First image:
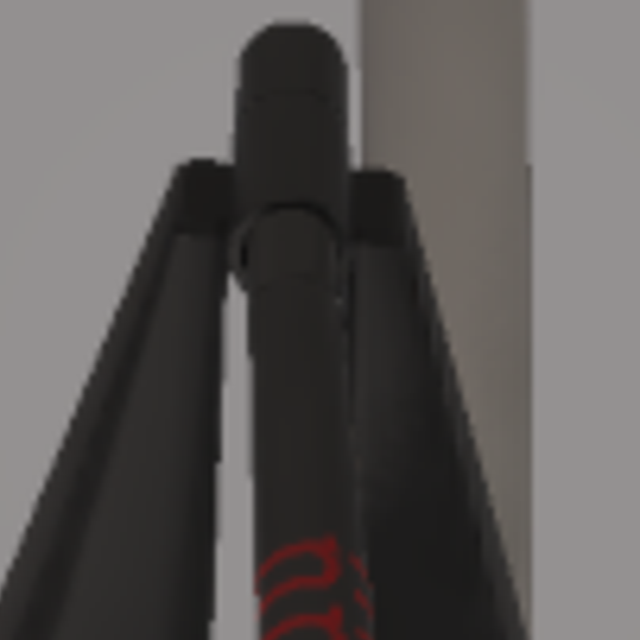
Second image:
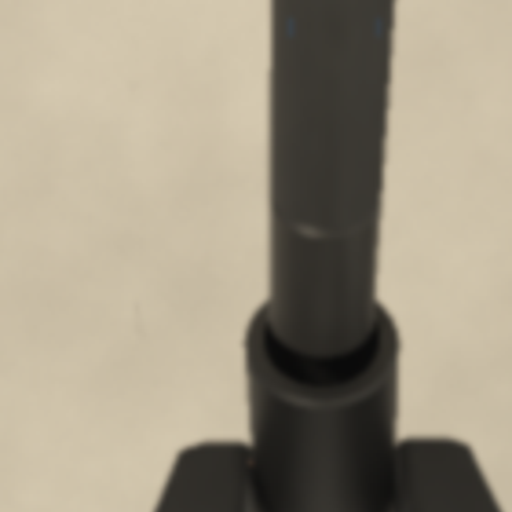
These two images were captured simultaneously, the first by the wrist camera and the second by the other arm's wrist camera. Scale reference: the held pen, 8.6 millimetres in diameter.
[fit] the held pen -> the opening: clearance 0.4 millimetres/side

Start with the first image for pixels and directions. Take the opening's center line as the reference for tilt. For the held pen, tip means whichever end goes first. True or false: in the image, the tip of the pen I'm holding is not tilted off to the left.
False

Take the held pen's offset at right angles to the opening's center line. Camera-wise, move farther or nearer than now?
Farther

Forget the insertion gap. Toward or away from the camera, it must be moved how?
Away from the camera

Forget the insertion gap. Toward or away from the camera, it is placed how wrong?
Too much toward the camera
